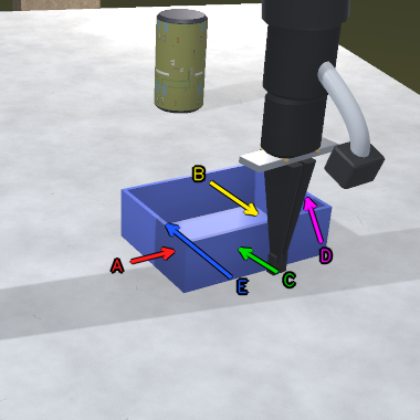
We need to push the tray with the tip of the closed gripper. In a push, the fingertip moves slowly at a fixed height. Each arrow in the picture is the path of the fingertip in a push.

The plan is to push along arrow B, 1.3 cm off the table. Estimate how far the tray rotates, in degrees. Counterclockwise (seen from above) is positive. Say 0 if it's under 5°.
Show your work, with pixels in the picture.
The push goes from (211, 182) to (255, 213).
In the picture, it goes mostly right.
The center of mass is at (222, 228).
The push's line passes above the center of mass.
Pushing right, above the center of mass, turns it clockwise.
Answer: -21
